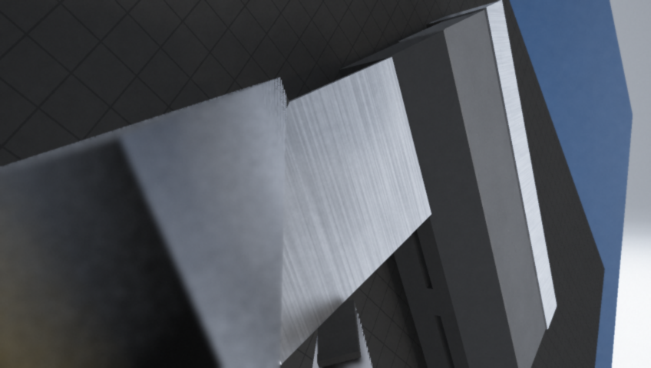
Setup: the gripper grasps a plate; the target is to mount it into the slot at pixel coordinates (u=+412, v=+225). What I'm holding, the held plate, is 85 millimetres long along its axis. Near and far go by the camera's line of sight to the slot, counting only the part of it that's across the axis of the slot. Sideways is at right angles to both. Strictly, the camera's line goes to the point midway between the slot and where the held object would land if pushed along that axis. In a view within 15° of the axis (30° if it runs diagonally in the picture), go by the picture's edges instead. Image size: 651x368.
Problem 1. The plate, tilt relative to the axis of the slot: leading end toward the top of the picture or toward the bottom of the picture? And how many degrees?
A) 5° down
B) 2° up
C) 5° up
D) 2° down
D
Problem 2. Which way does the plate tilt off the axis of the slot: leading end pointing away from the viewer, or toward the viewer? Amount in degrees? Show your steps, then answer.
Leading end at [410, 139]
50 mm back along its center line: [326, 200]
If it were straight, that would be at [331, 202]
The difference has a component of 2.5 px away from the viewer
At about 2.38 px/mm, that's 2.5 / 2.38 = 1.1 mm
Its tail end leans asin(1.1 / 50) = 1° that way, so its leading end points toward the viewer
Final answer: Toward, 1°
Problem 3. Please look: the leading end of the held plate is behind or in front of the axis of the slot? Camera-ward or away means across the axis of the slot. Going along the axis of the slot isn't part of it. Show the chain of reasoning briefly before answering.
Leading end at [410, 139], slot at [412, 225]
Gap along the axis ≈ 1.9 mm
Pushed straight in, it lands at [412, 137]
Its miss has a component of 61.9 px toward the viewer
Scale that way ≈ 2.07 px/mm
Offset = 61.9 / 2.07 = 29.9 mm
Final answer: In front
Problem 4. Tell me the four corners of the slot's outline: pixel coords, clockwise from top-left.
[389, 156], [396, 156], [432, 289], [426, 288]
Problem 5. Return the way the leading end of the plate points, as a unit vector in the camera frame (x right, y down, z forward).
[0.61, -0.41, 0.67]
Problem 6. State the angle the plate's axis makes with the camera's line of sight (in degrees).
36°
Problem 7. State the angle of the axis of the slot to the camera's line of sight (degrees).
42°
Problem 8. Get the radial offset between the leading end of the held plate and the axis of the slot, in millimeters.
38.5 mm
